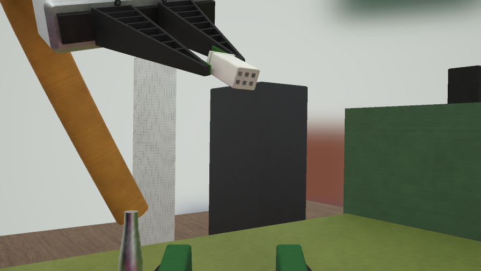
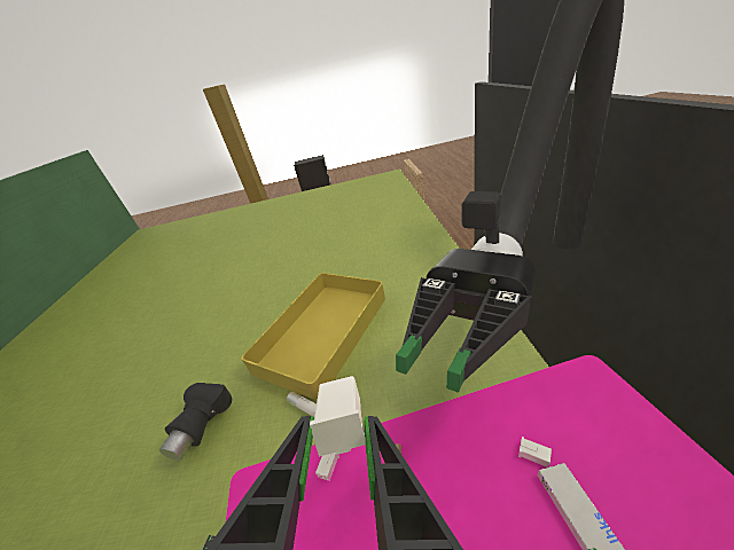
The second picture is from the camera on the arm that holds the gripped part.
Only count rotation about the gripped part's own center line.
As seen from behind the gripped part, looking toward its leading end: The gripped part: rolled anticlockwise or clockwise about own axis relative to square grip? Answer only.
anticlockwise

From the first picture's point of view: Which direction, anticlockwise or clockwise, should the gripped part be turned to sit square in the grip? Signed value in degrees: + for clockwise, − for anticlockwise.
-16

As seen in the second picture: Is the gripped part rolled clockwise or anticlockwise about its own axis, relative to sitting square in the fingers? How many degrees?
16° anticlockwise

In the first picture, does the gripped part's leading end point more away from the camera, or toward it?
toward

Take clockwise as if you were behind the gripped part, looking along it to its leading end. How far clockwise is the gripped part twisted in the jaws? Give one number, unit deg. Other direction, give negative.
-16
